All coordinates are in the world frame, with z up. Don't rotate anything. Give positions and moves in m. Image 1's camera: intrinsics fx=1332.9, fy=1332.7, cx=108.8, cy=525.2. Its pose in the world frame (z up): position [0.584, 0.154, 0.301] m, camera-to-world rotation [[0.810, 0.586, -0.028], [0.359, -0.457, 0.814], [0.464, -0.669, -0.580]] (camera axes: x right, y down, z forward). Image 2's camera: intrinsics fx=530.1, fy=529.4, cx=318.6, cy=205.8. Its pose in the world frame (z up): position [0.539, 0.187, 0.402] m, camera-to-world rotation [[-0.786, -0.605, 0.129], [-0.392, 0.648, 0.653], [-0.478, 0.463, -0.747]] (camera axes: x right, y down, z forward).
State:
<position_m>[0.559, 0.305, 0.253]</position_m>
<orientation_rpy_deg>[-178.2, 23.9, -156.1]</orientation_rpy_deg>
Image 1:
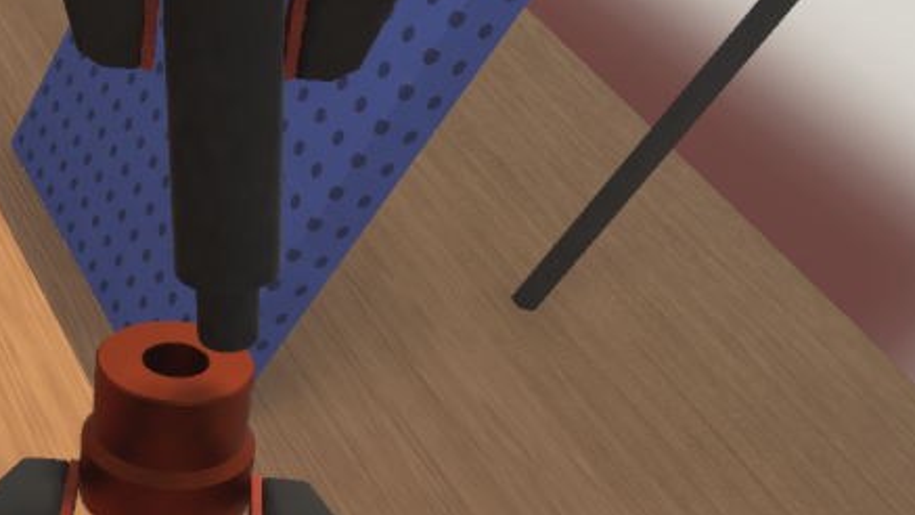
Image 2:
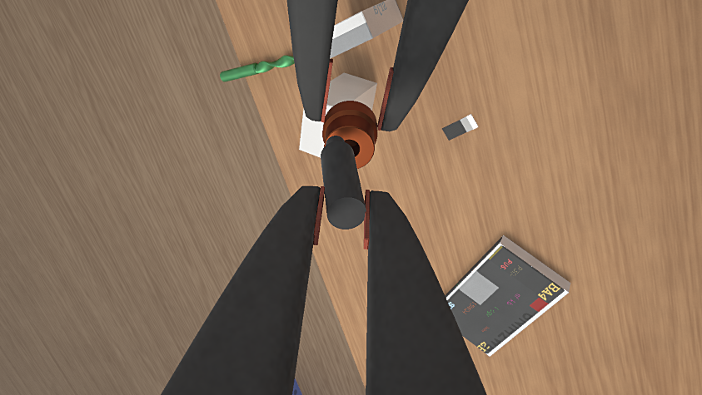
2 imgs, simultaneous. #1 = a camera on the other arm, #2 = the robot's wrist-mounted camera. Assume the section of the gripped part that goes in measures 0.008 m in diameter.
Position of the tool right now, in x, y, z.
[0.559, 0.305, 0.253]
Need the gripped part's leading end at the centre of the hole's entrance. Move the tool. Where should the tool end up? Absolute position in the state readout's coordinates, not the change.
[0.555, 0.309, 0.244]
